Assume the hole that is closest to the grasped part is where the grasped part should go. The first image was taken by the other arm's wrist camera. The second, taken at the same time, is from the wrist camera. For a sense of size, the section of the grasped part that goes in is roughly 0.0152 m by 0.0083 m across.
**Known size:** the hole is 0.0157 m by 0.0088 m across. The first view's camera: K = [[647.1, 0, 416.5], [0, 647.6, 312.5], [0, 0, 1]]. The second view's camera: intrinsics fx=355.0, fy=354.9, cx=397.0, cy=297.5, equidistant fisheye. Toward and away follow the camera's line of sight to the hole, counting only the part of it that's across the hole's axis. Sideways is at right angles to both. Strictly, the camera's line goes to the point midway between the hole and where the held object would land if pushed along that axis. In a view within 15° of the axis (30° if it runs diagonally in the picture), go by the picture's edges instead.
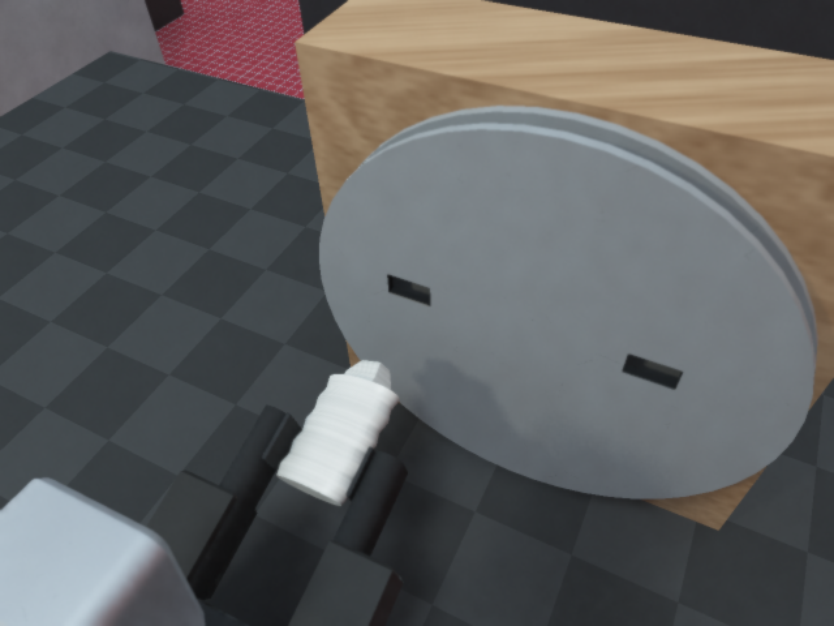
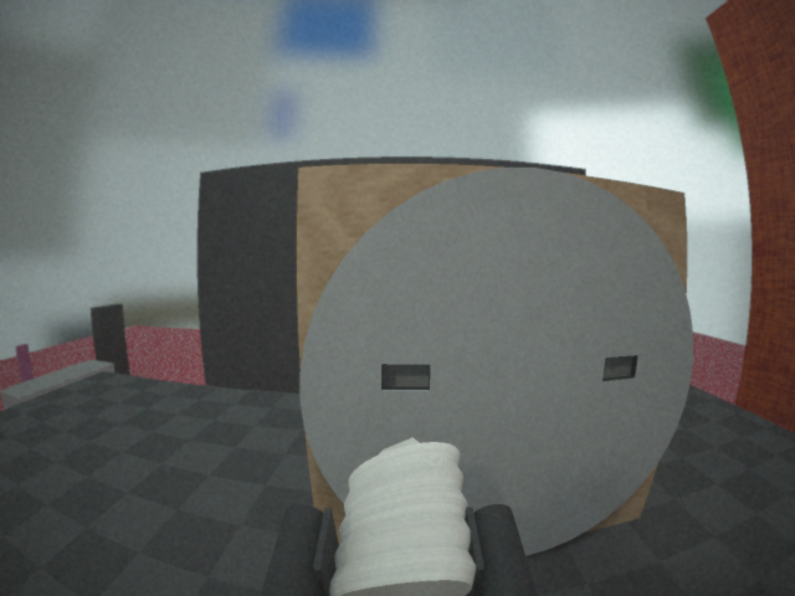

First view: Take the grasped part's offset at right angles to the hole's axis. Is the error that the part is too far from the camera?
Yes
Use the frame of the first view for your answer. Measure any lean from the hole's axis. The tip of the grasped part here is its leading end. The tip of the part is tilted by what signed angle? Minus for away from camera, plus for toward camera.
+13°
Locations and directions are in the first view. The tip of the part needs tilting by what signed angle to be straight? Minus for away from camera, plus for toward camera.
-13°
